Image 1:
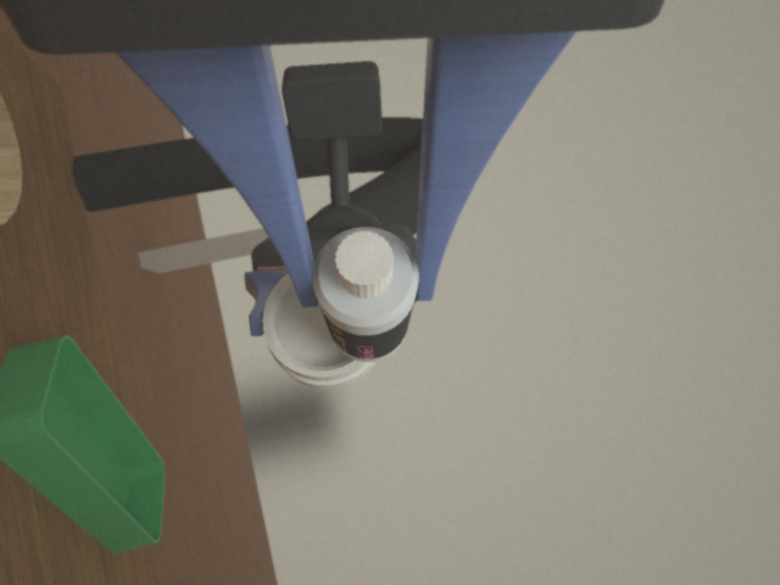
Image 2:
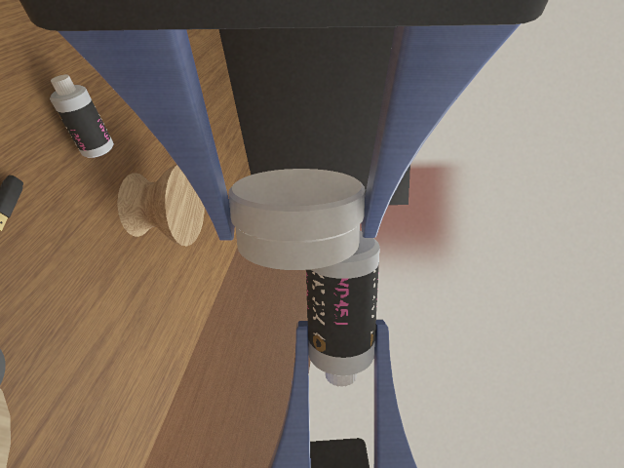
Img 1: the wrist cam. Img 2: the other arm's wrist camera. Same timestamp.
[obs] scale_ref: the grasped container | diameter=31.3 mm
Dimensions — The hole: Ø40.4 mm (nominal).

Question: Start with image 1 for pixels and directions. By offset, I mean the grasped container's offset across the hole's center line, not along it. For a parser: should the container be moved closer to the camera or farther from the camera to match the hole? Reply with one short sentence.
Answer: It should be moved farther from the camera.
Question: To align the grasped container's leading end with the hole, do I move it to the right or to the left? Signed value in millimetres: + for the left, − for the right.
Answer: 17
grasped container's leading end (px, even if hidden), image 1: (368, 324)
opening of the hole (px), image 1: (323, 317)
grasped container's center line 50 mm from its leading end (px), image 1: (366, 284)
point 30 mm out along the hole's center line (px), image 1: (313, 294)
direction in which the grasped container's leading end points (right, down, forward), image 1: [-0.01, 0.31, 0.95]
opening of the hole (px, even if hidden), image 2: (298, 241)
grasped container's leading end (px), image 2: (342, 241)
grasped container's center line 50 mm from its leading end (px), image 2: (341, 337)
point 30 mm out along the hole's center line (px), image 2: (299, 304)
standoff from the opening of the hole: 2 mm
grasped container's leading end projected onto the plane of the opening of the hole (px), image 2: (342, 235)
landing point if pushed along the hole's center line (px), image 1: (368, 326)
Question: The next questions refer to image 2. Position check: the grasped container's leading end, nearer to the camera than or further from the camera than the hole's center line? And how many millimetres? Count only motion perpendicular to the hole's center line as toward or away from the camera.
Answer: further, 6 mm
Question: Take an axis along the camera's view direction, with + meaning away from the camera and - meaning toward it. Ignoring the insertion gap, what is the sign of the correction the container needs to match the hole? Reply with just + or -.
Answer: -
